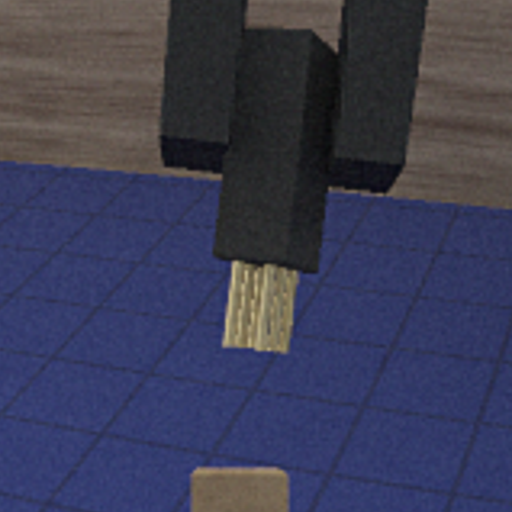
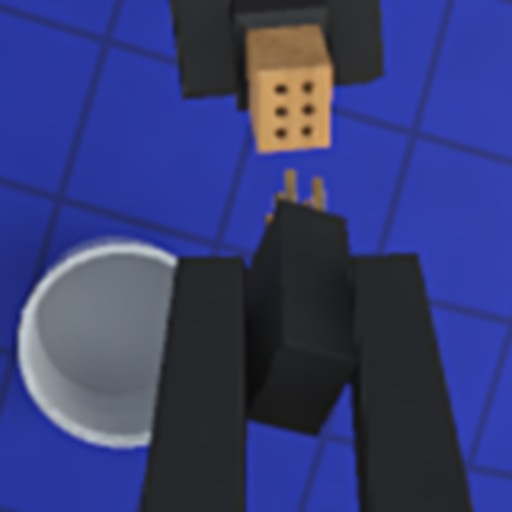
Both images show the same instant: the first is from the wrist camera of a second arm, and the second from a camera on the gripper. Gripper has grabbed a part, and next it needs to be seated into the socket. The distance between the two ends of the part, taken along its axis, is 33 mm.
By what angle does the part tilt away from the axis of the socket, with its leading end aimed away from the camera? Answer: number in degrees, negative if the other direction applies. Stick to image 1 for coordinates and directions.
6

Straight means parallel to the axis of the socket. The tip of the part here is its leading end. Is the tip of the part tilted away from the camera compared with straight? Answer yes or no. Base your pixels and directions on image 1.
yes

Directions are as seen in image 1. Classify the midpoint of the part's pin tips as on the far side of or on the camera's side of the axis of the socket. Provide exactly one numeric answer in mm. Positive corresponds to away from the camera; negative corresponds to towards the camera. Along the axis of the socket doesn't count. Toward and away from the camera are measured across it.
4

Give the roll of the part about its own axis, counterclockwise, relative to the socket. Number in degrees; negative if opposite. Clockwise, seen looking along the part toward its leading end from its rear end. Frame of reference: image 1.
-21

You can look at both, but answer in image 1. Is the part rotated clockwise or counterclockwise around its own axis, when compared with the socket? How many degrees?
21° clockwise

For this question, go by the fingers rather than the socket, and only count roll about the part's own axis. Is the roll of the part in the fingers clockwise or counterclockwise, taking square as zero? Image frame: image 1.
Clockwise

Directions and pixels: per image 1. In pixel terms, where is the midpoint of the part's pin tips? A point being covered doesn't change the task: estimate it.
(256, 349)

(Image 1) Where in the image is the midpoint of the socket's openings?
(238, 470)

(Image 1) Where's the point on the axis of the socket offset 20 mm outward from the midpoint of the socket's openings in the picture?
(237, 275)

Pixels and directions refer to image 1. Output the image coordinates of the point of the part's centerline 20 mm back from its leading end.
(279, 162)

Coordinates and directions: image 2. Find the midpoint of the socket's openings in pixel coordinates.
(294, 111)

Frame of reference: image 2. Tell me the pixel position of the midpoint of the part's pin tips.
(293, 200)

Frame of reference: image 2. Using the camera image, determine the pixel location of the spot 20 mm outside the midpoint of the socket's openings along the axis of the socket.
(320, 215)

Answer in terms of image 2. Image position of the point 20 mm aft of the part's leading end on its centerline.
(297, 306)

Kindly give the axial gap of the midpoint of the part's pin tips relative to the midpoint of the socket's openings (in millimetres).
13

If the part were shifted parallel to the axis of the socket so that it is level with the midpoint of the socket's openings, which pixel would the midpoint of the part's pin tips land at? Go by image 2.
(278, 136)

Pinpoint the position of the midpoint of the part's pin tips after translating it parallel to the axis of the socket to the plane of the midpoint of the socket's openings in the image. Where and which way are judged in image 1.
(256, 469)

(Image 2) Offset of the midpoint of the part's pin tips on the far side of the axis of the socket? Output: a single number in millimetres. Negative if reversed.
3

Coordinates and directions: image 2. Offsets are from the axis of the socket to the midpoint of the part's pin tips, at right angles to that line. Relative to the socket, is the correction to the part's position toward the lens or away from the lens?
Toward the lens

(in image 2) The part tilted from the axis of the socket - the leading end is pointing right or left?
Right

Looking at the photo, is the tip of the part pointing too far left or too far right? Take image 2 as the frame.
It's pointing too far right.
